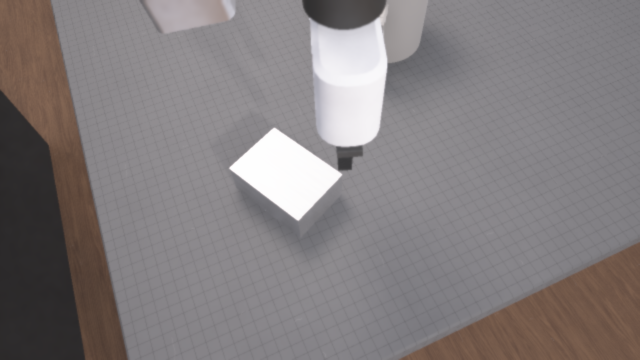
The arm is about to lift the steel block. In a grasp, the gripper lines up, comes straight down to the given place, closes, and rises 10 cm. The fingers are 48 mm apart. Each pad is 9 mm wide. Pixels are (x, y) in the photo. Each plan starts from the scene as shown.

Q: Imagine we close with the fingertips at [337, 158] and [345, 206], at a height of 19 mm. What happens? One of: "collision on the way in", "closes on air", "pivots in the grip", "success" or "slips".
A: slips

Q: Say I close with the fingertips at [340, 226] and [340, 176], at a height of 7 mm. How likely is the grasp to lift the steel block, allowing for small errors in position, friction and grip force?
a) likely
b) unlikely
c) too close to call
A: b
